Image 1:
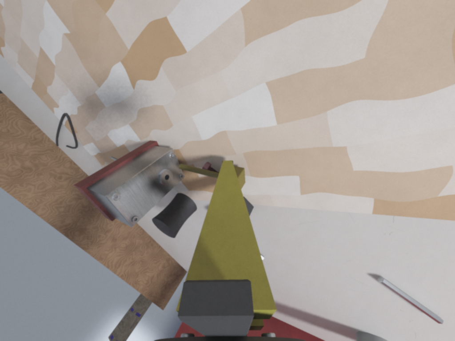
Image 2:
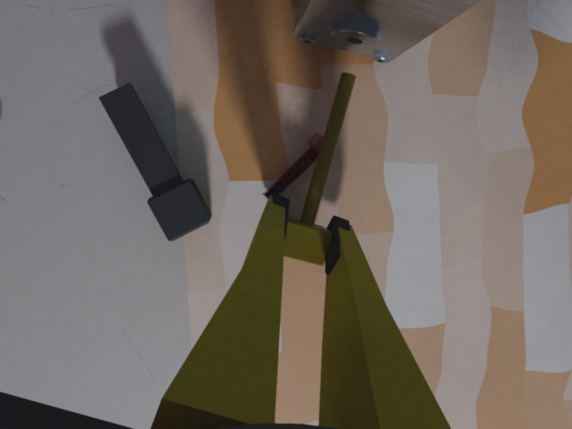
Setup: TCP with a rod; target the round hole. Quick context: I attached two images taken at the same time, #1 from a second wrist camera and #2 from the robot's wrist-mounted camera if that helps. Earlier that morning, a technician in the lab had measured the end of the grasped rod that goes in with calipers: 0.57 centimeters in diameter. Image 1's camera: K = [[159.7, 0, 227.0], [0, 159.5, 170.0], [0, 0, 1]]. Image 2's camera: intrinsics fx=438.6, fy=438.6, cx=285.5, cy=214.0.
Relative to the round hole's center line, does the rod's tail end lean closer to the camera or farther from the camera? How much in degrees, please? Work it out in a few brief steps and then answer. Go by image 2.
If it were straight, the rod would be seen about 76° from end-on
It's seen about 75° from end-on
Its tail end leans 76 - 75 = 1° closer to the camera, so its tip points farther from the camera
Answer: 1 deg closer
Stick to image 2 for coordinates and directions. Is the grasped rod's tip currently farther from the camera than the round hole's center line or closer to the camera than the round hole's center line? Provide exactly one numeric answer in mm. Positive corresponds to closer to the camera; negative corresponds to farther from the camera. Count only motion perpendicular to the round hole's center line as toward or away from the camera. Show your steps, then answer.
Image 2: tip at (348, 75), round hole at (354, 40)
Image 1: tip at (180, 166), round hole at (167, 177)
Let g be the gap along the axis, d the offset away from image 2's camera, and s the offset to the right in image 2
s ≈ 0.8 mm
In image 2 it looks 11.9 mm out along the axis: 0.95 g + 0.31 d = 11.9
In image 1 it looks -14.7 mm across the axis (down is positive): -0.88 d - 0.48 s = -14.7
Solving: g = 7.2 mm, d = 16.3 mm
Answer: -16.3
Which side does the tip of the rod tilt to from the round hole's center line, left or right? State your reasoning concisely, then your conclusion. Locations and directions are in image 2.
Tip at (348, 75)
50 mm back along its center line: (311, 204)
If it were straight, that would be at (319, 206)
The difference has a component of 8.1 px left
At about 2.63 px/mm, that's 8.1 / 2.63 = 3.1 mm
Its tail end leans asin(3.1 / 50) = 4° that way, so its tip points right
Answer: right
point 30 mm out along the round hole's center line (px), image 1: (189, 182)
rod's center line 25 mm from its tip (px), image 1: (199, 171)
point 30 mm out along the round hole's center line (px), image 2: (334, 129)
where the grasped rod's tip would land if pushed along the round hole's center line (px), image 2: (353, 55)
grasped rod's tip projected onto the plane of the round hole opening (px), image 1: (175, 165)
